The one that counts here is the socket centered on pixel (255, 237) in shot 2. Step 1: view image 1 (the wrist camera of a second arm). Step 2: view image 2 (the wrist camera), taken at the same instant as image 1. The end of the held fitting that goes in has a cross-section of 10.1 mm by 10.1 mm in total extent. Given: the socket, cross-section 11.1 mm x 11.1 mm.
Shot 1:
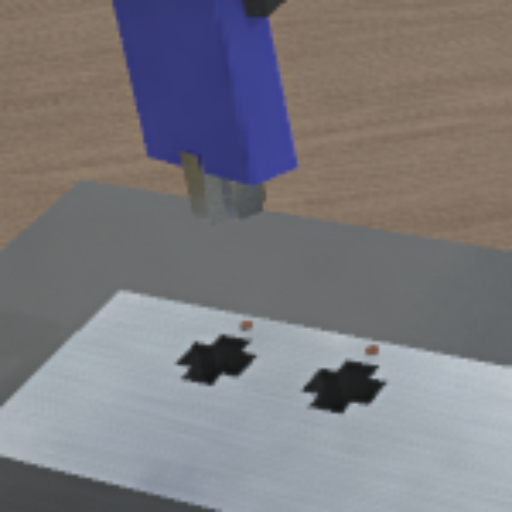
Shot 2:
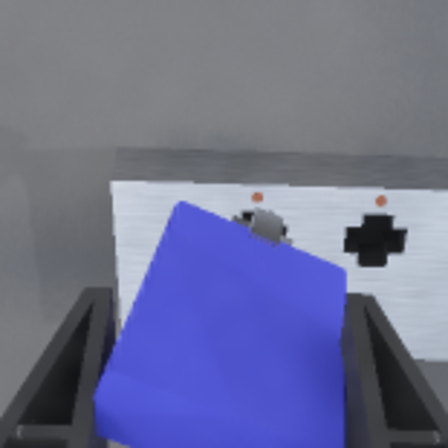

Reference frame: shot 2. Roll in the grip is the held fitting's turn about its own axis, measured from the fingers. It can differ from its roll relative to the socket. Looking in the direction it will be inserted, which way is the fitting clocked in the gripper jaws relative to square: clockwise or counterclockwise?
Clockwise
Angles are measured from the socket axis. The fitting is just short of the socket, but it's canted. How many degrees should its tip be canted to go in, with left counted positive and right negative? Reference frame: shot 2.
+6°
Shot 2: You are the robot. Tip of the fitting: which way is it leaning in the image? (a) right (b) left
a
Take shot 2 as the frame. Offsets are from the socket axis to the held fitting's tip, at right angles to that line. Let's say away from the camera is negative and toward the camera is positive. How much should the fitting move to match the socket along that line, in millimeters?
-12 mm
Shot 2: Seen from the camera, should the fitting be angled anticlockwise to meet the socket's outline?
Yes
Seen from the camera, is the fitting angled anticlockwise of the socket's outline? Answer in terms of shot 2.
No
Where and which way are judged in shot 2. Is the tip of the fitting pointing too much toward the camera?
No
